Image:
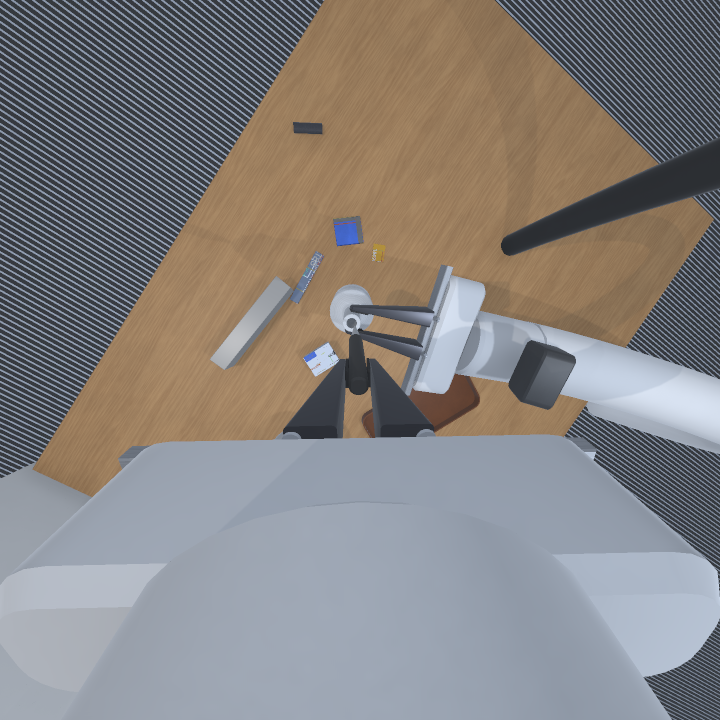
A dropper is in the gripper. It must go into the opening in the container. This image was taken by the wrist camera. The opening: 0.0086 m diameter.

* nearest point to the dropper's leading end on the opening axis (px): (351,326)
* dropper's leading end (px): (354,326)
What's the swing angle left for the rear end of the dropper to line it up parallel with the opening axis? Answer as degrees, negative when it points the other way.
1
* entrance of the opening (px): (351,323)
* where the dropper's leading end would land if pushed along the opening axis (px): (354,323)
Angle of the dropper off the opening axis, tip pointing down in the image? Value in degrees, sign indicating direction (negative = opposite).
0
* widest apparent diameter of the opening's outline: 11 px
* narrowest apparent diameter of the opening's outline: 10 px
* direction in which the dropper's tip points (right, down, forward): [-0.03, -0.35, 0.93]
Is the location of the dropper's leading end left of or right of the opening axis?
right
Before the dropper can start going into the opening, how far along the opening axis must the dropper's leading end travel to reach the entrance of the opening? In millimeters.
Hard to tell when looking along the axis: probably 6 to 30 mm. A look from the side would help.
